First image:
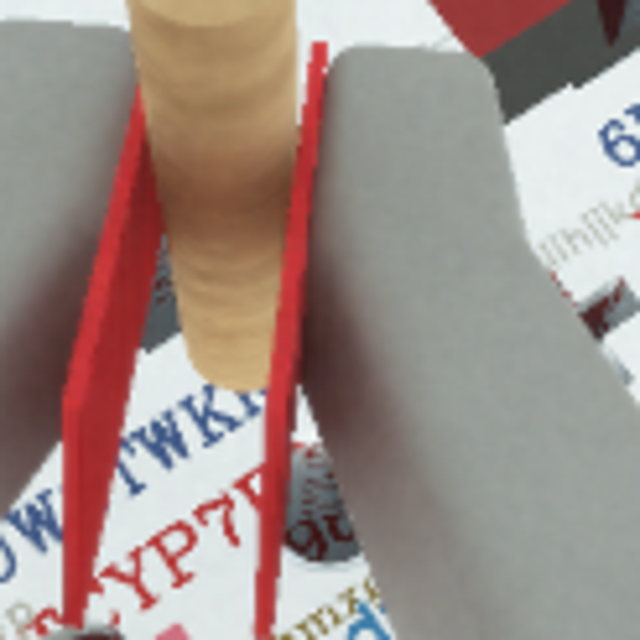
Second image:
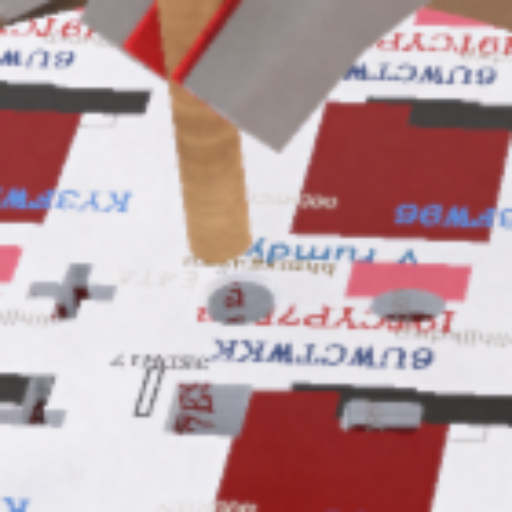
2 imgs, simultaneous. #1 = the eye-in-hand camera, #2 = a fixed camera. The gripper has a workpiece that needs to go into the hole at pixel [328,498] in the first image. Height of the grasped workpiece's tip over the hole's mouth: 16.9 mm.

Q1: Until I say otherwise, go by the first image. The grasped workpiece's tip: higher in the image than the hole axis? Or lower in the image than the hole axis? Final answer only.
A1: Higher
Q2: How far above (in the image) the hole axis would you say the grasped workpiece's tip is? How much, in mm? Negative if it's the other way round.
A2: 6.7
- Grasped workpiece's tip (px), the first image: (243, 334)
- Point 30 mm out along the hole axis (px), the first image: (334, 378)
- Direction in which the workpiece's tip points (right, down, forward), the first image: [-0.09, 0.41, 0.91]
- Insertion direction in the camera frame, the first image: [-0.09, 0.42, 0.90]
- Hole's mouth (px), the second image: (239, 298)
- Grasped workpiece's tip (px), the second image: (220, 242)
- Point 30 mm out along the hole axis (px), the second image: (216, 114)
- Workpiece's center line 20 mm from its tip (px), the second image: (205, 115)
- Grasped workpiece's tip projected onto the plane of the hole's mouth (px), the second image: (233, 344)
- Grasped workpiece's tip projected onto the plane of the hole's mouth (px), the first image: (248, 405)
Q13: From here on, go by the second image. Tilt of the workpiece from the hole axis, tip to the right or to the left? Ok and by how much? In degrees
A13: 0.4° left
